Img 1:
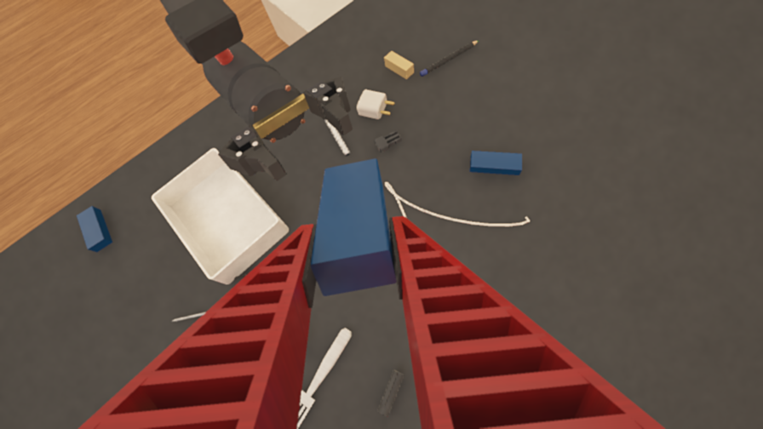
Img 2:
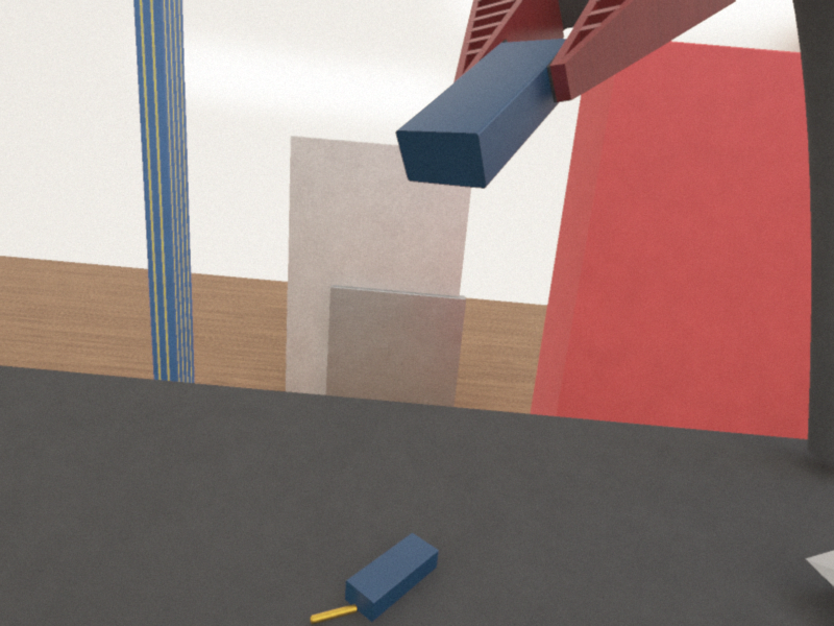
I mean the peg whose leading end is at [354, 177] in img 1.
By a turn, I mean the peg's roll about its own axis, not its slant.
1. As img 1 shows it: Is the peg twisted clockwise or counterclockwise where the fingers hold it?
Counterclockwise
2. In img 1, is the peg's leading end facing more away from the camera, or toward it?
Away
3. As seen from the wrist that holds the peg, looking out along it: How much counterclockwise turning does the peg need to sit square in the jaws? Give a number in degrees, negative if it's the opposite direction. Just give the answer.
-7.0
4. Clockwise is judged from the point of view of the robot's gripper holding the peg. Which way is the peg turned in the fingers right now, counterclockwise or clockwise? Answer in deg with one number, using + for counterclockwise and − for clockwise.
+7.0
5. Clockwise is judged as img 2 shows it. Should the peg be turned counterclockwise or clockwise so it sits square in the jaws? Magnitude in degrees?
7.0° counterclockwise
